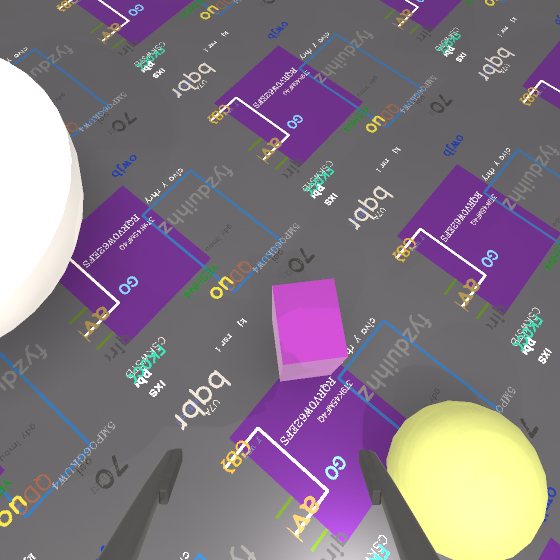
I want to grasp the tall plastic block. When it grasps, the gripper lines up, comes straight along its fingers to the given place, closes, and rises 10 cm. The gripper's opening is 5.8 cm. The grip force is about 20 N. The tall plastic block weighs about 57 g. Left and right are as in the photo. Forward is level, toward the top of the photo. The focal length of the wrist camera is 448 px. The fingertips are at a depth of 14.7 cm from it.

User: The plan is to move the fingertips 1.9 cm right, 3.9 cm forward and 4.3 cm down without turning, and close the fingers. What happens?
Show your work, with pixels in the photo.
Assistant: Open fingertips: (250, 357) and (378, 358)
Their height above the table: 5.4 cm
Way in: clear.
The fingers overlap it by 0.8 cm from their tips.
Width at the pads: 2.8 cm
Once gripped, the pads press on it about 5° from head-on.
Weight: about 57 g
Center of mass: (304, 334)
The pads can hold that.
Answer: It's held firmly, and lifts cleanly.

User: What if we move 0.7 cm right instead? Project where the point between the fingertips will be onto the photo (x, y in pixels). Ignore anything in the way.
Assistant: (291, 454)

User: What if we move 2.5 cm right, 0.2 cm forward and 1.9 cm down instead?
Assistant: (337, 448)

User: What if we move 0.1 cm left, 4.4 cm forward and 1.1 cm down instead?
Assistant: (269, 331)

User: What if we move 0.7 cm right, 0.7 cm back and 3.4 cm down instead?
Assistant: (288, 470)

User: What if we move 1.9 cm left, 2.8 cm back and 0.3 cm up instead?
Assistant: (208, 554)

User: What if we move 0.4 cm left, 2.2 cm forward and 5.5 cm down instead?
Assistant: (262, 398)

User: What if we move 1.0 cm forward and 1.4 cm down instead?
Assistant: (271, 422)
